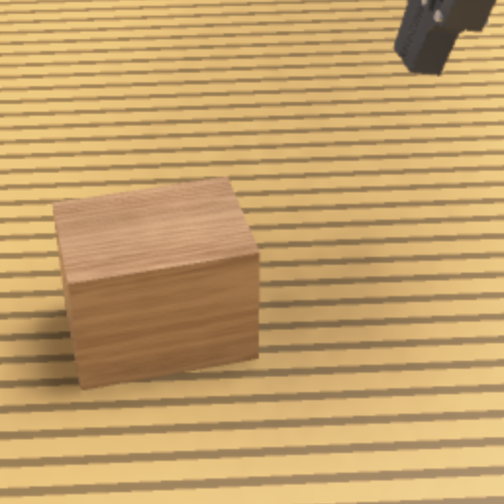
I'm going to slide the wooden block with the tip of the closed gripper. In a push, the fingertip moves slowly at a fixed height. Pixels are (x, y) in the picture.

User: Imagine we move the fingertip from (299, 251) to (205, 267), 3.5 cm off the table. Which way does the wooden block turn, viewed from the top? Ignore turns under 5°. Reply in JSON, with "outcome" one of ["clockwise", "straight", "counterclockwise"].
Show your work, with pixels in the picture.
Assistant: In the picture, it goes mostly left.
The center of mass is at (156, 281). Projected to the push's height, it's at (155, 275).
The push's line passes through the center of mass.
Pushing left, through the center of mass, slides it with almost no turn.
Answer: {"outcome": "straight"}
